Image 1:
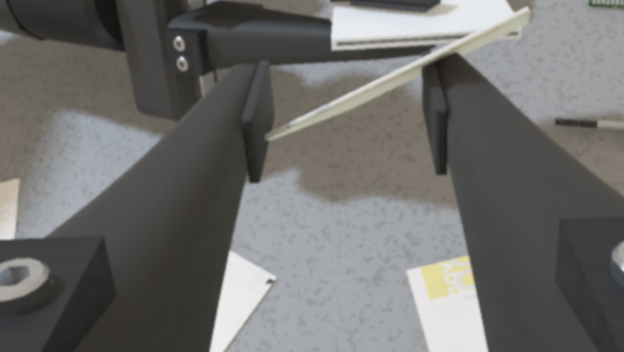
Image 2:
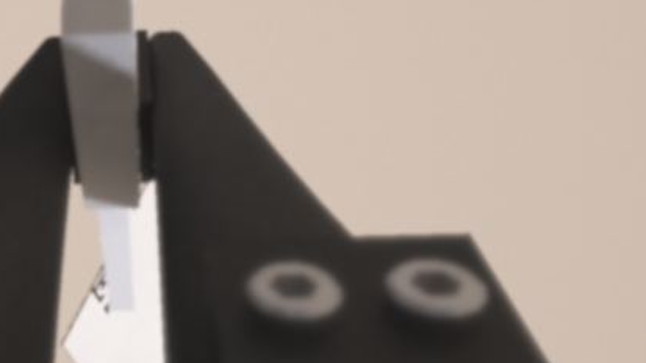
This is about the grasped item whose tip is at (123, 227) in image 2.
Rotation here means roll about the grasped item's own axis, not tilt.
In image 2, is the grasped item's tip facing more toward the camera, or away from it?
Toward
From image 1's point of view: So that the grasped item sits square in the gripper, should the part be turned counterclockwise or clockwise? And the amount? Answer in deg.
Clockwise, 23°
